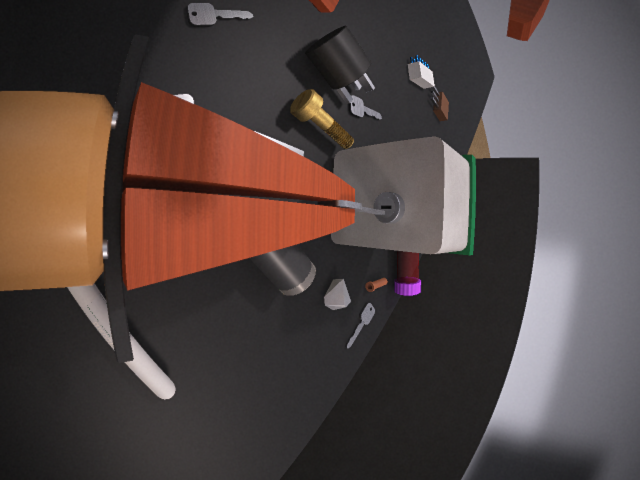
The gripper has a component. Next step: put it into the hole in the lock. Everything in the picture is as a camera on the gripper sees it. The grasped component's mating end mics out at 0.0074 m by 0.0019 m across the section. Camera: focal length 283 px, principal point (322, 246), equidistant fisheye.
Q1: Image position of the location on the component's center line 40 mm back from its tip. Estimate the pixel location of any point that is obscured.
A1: (339, 205)

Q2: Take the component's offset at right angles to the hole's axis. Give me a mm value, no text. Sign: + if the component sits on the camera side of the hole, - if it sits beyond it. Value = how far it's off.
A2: 3.0

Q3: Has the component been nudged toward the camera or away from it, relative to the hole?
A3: Toward it

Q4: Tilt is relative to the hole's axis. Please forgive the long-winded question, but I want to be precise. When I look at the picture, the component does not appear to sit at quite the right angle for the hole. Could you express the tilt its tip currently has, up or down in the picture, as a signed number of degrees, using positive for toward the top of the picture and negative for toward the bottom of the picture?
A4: -2°

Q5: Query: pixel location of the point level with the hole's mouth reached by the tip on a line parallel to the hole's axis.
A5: (389, 214)

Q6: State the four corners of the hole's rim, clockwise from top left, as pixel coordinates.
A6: (381, 205), (391, 205), (391, 209), (380, 209)

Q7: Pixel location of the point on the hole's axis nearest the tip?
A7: (379, 206)

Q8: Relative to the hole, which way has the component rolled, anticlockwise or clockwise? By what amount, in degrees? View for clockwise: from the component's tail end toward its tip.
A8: Anticlockwise, 2 degrees

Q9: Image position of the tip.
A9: (382, 213)

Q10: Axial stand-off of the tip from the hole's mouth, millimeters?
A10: 7.7 mm

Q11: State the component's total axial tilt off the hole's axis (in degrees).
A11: 2 degrees
